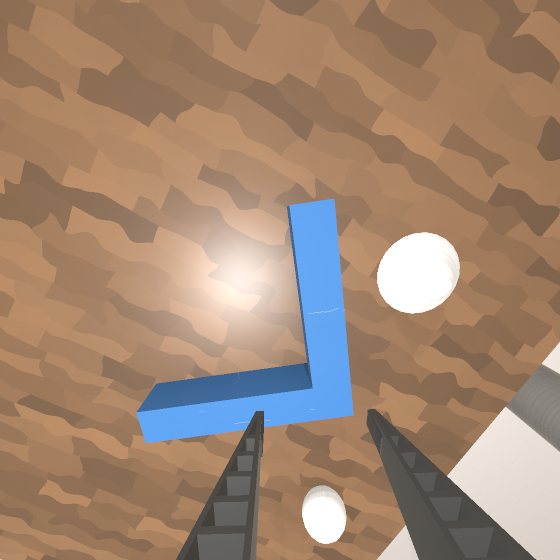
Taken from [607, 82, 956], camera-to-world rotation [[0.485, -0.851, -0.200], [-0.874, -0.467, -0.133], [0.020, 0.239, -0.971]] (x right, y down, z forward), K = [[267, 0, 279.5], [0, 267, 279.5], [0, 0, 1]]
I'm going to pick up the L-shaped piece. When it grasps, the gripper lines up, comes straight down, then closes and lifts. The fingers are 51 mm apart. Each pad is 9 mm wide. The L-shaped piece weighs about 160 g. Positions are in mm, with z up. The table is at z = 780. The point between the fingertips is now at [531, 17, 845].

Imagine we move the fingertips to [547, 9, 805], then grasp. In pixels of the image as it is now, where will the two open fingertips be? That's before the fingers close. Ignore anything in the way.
[289, 358] and [370, 357]

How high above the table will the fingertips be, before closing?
25 mm

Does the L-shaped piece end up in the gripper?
Yes.

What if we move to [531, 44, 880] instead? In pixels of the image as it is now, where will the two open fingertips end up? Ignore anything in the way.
[192, 461] and [337, 459]

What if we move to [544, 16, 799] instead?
[277, 351] and [355, 350]

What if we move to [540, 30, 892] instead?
[232, 495] and [397, 492]

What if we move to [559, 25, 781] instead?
[276, 317] and [349, 316]
